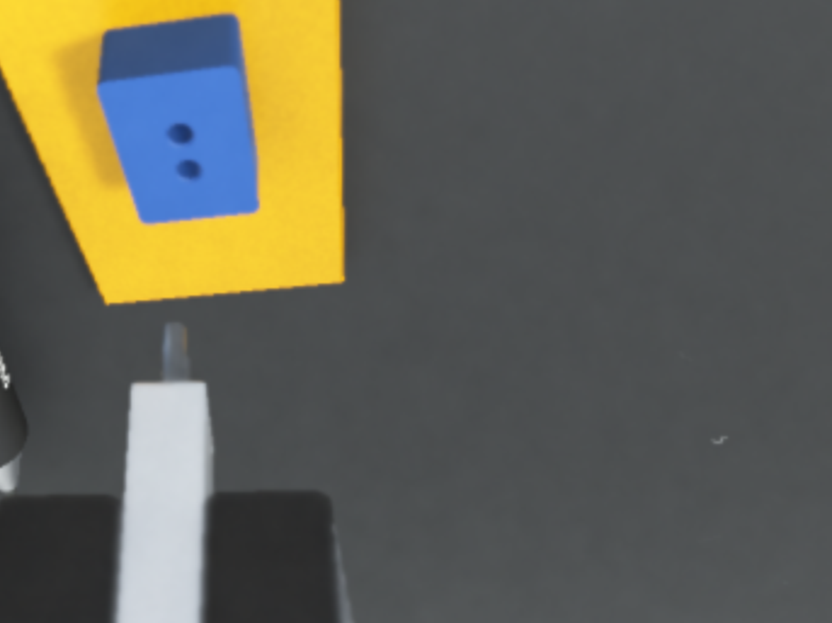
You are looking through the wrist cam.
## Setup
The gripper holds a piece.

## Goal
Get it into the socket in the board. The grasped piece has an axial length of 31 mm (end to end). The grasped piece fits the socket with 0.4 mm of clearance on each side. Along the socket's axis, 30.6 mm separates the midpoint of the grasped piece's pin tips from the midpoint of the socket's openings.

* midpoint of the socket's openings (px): (184, 154)
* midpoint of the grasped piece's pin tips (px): (177, 345)
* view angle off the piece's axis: 54 degrees
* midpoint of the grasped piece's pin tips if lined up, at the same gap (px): (177, 375)
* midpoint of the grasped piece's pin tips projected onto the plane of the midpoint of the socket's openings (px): (185, 116)
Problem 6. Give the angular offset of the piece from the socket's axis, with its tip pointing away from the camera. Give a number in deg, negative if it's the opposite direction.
0
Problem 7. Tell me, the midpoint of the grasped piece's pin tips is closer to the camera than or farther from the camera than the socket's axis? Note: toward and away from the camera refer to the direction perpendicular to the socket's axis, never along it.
closer
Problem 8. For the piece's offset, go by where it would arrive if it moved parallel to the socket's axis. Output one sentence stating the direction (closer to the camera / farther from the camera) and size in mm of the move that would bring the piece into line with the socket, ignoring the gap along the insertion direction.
Move it 5.1 mm farther from the camera.
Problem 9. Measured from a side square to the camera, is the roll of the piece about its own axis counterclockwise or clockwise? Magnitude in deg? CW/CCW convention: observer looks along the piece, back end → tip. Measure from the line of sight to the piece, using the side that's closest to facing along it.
counterclockwise, 7 degrees
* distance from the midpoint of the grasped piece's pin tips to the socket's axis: 5.1 mm
